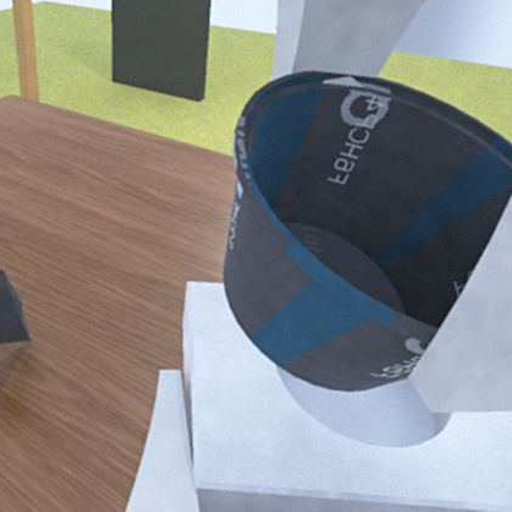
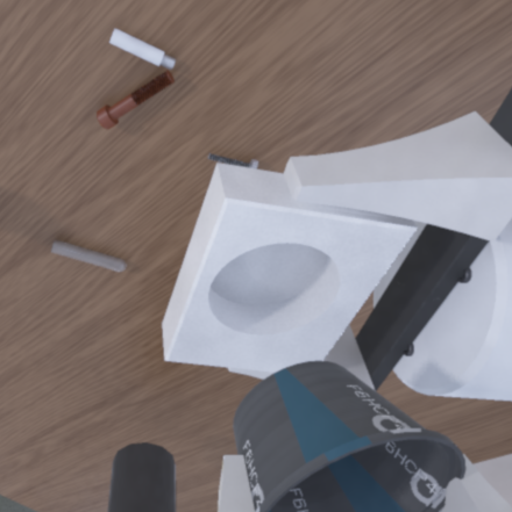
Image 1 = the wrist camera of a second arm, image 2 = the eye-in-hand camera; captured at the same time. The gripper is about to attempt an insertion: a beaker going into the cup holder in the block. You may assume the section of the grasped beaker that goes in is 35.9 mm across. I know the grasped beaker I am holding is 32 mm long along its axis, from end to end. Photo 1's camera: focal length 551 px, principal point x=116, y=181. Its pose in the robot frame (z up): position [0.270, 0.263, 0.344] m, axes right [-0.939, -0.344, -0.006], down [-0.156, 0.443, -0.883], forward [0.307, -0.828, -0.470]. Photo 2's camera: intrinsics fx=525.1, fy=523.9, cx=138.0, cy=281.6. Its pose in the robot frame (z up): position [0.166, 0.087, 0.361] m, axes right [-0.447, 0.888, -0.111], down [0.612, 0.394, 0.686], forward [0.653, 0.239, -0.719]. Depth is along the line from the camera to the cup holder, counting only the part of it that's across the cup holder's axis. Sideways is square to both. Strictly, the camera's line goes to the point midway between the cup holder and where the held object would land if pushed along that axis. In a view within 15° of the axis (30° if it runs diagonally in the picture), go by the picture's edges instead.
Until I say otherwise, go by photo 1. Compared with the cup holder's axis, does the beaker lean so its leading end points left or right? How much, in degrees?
15° left
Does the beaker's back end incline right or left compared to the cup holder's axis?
Right
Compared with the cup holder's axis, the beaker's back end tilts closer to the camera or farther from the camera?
Closer
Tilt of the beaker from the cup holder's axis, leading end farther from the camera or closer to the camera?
Farther
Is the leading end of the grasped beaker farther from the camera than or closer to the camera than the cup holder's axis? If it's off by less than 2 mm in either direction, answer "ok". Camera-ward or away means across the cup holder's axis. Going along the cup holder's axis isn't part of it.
Closer
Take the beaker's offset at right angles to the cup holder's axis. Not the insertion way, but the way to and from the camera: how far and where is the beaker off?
13.7 mm too close to the camera
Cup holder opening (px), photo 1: x=360, y=365
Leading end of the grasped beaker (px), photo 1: x=315, y=296
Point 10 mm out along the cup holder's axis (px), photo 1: x=372, y=335
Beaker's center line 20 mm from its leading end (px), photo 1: x=370, y=230
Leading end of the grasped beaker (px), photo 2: x=294, y=408
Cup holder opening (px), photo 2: x=273, y=292
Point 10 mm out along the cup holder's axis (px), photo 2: x=280, y=318
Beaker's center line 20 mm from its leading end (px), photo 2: x=331, y=469
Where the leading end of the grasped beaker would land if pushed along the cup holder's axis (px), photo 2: x=273, y=332
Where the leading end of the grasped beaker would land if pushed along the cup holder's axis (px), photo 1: x=288, y=386
